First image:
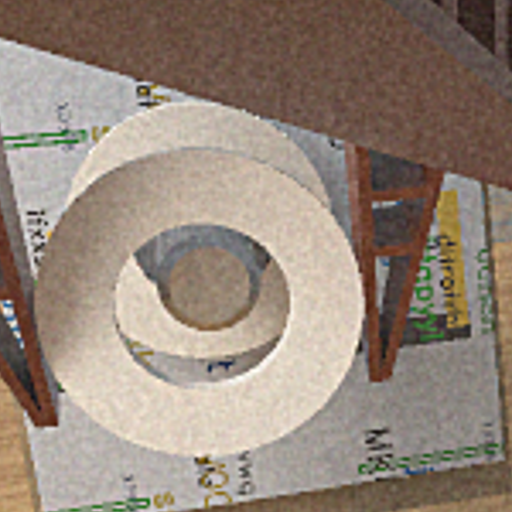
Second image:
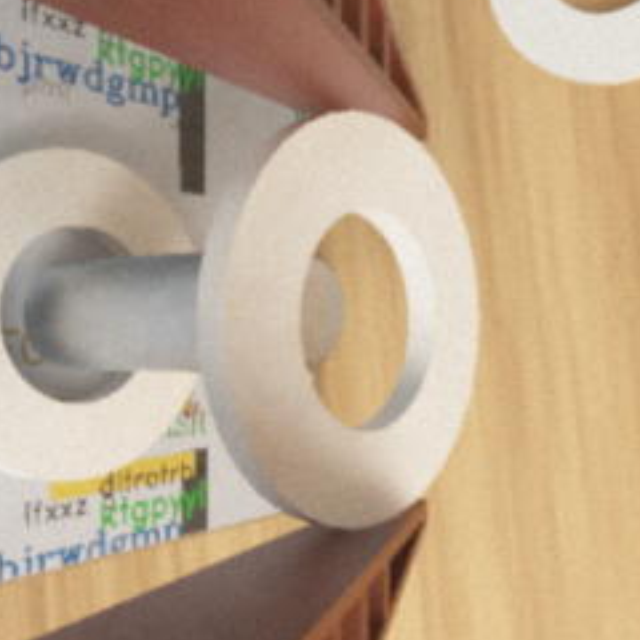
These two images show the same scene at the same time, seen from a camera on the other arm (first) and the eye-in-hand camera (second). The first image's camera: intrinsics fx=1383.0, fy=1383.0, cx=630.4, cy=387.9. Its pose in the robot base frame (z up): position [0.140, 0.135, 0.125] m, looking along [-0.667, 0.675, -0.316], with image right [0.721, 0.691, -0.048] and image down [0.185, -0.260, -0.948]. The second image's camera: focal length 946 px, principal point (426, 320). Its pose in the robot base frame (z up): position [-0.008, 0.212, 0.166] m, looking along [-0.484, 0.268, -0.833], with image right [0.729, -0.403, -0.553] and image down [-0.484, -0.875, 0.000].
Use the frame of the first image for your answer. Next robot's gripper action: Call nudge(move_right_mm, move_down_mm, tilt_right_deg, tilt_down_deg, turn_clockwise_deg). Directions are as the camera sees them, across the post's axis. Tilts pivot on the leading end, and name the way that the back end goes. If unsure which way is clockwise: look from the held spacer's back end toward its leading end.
nudge(1.3, -1.9, 1, 0, 0)
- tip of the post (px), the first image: (209, 285)
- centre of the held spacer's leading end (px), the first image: (204, 302)
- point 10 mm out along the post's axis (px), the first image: (211, 298)
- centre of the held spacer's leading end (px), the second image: (347, 320)
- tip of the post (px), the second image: (313, 310)
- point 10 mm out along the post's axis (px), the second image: (373, 308)
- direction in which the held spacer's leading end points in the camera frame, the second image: [-0.83, 0.00, 0.55]
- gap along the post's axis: 4.3 mm
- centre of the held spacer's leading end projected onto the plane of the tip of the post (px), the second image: (322, 320)
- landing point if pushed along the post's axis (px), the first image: (203, 296)
